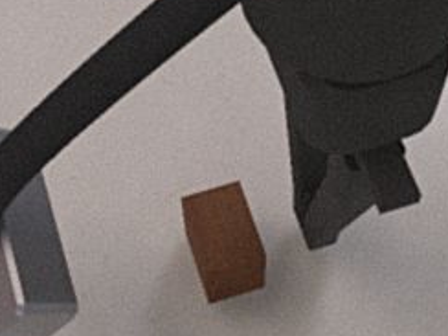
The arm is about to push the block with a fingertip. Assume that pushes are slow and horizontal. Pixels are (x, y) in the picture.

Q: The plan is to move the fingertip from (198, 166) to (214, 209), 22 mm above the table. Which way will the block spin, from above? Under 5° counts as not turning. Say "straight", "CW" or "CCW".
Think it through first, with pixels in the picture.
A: In the picture, it goes mostly down.
The center of mass is at (223, 243).
The push's line passes through the center of mass.
Pushing down, through the center of mass, slides it with almost no turn.
Answer: straight
